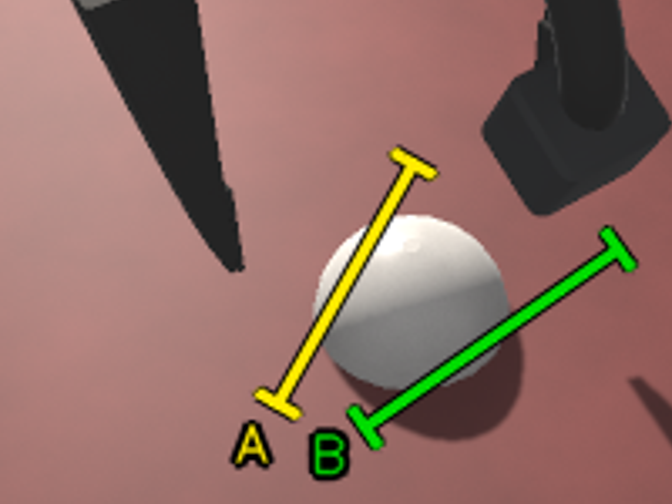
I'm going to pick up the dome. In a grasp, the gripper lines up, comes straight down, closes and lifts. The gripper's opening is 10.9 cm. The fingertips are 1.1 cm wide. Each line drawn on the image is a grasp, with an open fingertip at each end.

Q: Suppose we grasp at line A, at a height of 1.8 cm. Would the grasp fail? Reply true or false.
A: true
